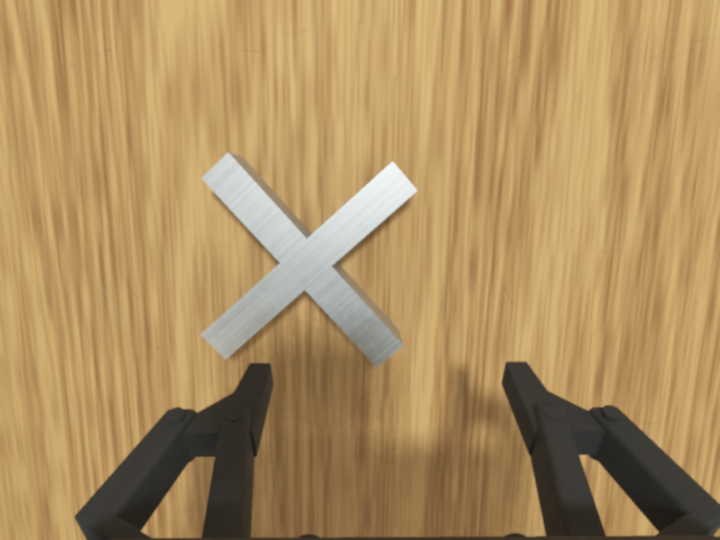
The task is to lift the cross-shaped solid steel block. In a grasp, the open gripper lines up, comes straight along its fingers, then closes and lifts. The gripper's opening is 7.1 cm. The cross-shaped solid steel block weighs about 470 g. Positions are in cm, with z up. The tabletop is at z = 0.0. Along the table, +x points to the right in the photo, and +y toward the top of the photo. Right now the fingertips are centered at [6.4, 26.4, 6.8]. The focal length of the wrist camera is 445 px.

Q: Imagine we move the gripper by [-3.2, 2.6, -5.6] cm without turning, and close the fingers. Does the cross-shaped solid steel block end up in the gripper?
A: Yes

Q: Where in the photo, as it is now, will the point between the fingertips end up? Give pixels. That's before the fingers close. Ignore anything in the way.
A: [304, 263]
